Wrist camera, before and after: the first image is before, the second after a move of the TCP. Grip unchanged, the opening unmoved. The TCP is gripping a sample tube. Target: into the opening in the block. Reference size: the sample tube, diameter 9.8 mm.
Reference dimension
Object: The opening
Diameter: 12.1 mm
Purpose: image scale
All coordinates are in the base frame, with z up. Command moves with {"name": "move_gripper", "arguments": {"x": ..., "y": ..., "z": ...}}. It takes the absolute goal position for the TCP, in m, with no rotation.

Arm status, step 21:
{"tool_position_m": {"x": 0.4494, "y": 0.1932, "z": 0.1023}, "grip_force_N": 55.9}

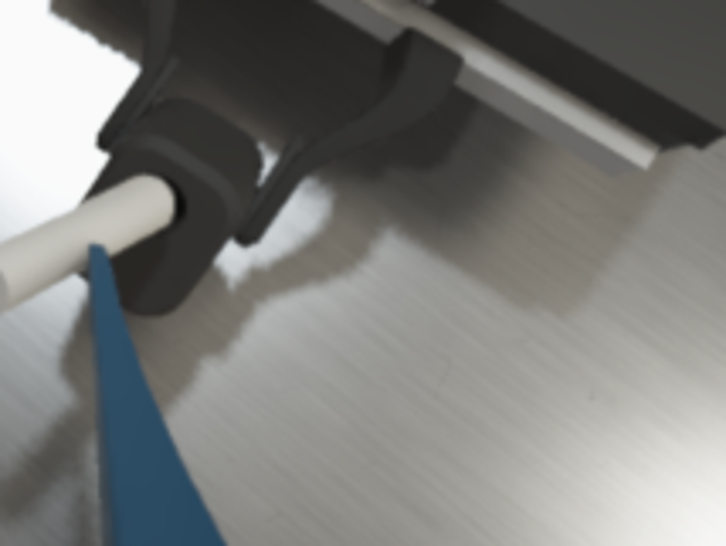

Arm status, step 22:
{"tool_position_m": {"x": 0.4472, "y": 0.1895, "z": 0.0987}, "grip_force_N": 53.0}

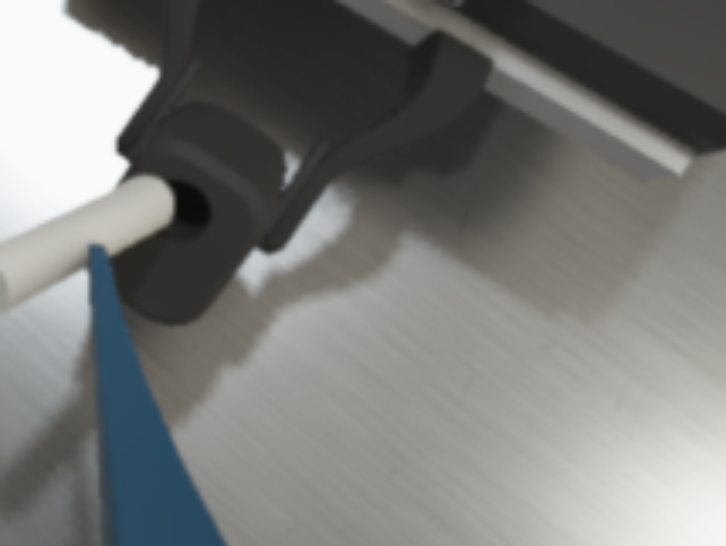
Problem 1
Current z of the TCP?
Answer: 0.0987
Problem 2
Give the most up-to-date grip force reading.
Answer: 53.0 N
